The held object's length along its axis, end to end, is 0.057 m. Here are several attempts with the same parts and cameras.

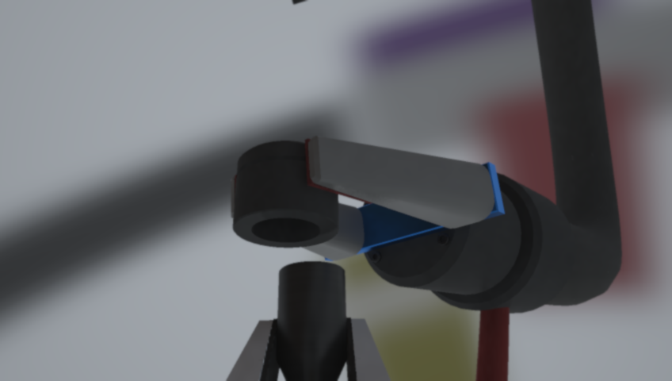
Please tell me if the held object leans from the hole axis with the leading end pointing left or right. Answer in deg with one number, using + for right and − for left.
0

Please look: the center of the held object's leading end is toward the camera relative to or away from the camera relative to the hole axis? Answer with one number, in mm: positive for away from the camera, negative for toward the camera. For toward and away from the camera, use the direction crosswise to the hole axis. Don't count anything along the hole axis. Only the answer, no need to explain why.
8

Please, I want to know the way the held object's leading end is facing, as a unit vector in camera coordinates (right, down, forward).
[-0.02, -0.89, 0.45]

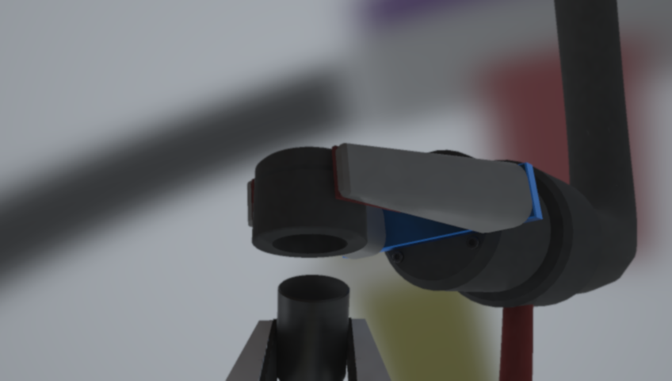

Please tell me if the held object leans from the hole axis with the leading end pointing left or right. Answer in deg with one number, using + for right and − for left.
2

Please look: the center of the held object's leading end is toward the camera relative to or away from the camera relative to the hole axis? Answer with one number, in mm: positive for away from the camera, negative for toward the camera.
7

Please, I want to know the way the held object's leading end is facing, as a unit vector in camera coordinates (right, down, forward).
[0.04, -0.98, -0.18]

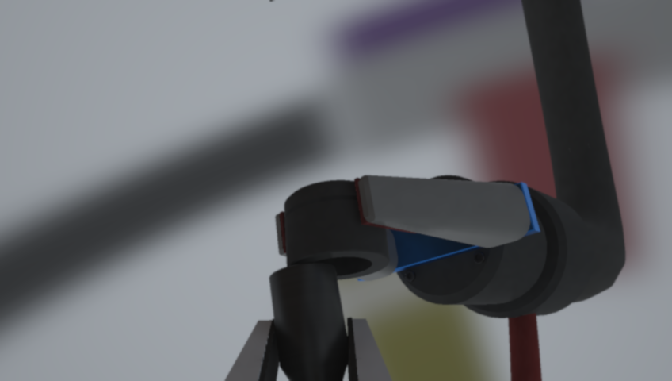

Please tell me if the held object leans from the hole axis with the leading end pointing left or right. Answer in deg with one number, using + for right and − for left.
-5

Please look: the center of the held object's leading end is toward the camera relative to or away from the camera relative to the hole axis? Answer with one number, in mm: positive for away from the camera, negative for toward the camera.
-1

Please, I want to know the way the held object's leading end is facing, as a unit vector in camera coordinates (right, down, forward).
[-0.17, -0.90, 0.40]
